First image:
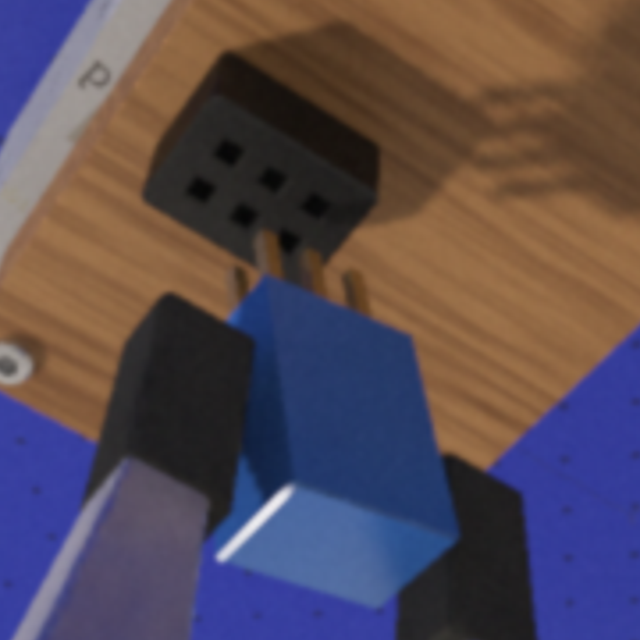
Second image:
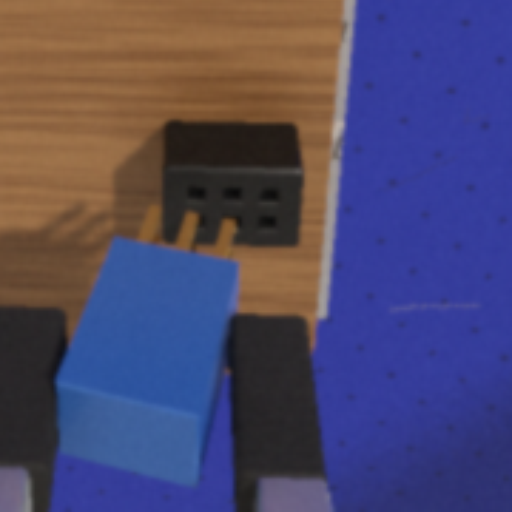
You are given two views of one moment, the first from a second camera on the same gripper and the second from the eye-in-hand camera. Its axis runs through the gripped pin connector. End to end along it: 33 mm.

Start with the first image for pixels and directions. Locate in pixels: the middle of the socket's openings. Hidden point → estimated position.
[258, 200]
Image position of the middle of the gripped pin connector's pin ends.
[294, 273]
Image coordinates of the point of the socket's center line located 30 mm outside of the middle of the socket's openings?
[229, 389]
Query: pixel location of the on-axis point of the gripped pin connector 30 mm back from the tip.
[334, 522]
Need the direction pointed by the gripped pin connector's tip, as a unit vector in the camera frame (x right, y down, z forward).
[-0.09, -0.71, 0.70]
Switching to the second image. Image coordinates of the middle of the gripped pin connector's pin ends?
[192, 231]
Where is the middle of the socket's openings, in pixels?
[232, 209]
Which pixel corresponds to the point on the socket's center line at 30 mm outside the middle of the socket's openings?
[242, 395]
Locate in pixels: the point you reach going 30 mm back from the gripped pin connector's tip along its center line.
[132, 415]
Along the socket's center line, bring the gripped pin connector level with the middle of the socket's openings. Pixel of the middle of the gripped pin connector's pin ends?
[191, 200]
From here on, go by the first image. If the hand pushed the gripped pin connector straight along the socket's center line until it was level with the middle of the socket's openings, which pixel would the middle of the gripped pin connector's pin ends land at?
[297, 240]
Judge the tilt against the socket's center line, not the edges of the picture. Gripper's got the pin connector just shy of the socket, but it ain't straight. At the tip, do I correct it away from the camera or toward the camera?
Away
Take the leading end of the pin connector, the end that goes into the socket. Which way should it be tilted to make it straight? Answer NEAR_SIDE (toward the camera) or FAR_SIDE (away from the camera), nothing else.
FAR_SIDE
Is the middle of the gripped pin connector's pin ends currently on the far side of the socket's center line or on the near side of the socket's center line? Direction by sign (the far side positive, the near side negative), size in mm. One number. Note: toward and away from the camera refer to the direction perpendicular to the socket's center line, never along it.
4.0
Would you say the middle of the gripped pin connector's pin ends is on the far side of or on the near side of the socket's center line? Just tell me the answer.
far side
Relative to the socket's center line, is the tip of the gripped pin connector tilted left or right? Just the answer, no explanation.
left
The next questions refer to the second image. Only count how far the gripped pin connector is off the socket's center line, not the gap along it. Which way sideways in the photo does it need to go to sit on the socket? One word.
right
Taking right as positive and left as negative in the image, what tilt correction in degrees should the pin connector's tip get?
-13°
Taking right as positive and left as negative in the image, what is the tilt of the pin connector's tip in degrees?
13°
